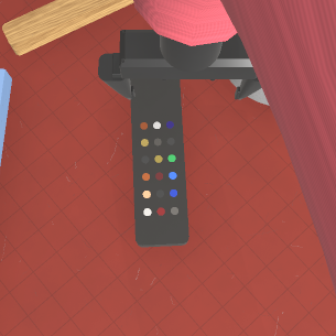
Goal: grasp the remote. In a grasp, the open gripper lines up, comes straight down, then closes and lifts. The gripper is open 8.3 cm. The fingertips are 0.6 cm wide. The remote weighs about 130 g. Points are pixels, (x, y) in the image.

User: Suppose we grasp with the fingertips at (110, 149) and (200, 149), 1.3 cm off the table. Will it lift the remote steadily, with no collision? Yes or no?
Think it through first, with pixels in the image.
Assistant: Way in: clear.
The fingers overlap it by 0.6 cm from their tips.
Width at the pads: 4.7 cm
Once gripped, the pads press on it head-on.
Weight: about 130 g
Center of mass: (158, 149), 0.1 cm horizontally from the middle of where it's gripped
The pads can hold that.
Answer: Yes
